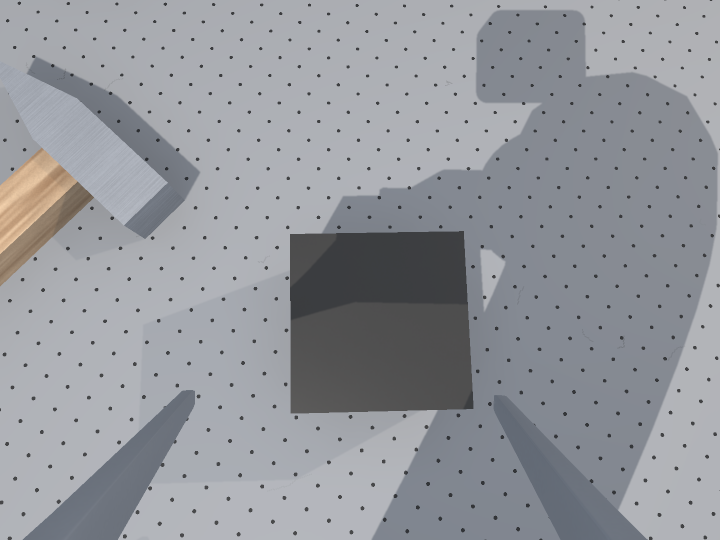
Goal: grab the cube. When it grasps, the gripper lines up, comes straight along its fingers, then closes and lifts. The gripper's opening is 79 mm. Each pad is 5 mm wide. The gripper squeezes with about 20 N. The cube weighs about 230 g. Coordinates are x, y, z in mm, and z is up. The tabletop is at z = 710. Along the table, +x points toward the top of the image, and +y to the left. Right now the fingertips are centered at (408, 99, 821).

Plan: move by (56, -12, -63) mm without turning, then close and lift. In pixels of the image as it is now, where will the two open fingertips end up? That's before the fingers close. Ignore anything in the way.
(275, 241) and (475, 245)

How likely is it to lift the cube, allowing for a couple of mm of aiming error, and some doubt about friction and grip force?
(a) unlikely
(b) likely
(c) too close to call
b

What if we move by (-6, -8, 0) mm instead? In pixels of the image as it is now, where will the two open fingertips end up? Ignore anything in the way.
(224, 420) and (524, 424)

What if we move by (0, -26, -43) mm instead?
(305, 390) and (536, 393)

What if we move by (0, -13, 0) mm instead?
(246, 397) and (543, 401)

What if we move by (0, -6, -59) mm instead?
(255, 388) and (469, 391)
